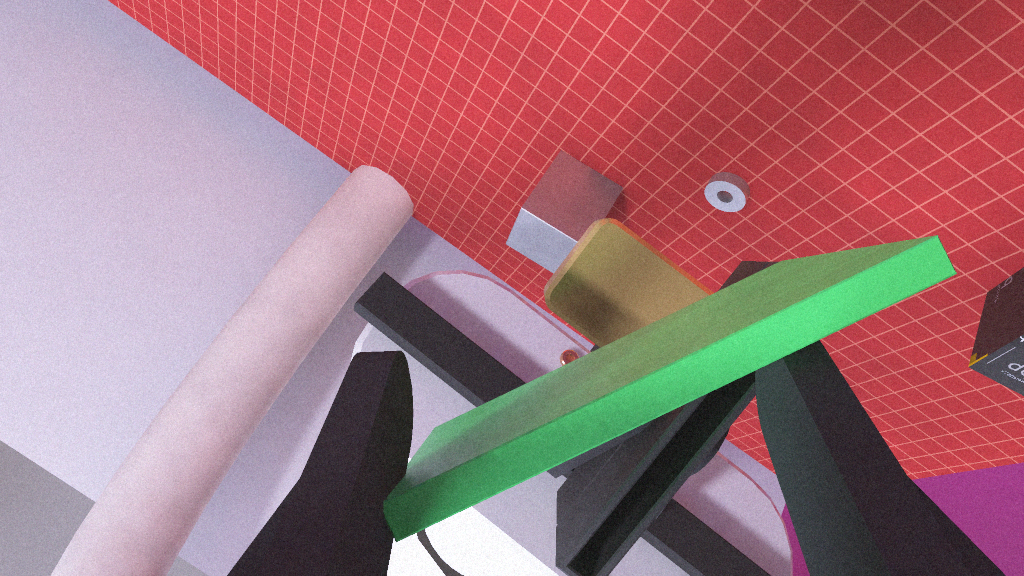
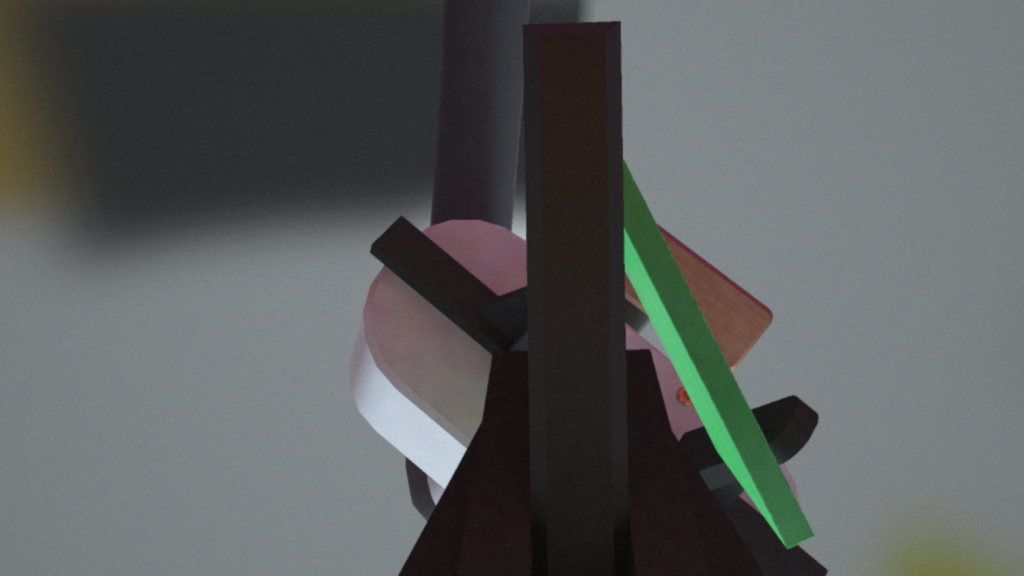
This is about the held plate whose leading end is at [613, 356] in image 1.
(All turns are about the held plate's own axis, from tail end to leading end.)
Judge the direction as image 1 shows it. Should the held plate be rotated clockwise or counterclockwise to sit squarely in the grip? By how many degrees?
Clockwise, 23°

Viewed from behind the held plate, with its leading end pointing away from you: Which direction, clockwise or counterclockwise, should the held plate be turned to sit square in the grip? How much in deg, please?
Clockwise, 23°
